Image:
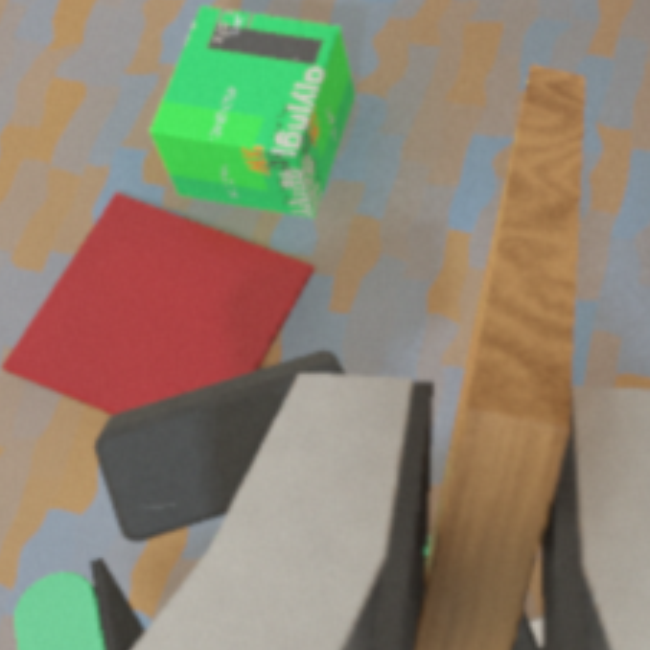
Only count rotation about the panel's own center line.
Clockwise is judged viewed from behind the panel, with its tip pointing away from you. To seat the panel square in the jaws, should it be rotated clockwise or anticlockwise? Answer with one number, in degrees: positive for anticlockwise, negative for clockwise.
+9
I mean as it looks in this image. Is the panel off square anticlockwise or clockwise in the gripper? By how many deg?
clockwise, 9°
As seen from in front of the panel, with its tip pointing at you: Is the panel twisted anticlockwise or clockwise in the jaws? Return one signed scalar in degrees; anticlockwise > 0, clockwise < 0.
+9
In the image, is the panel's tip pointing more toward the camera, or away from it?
away
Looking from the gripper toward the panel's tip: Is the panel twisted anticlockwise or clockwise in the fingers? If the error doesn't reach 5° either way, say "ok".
clockwise
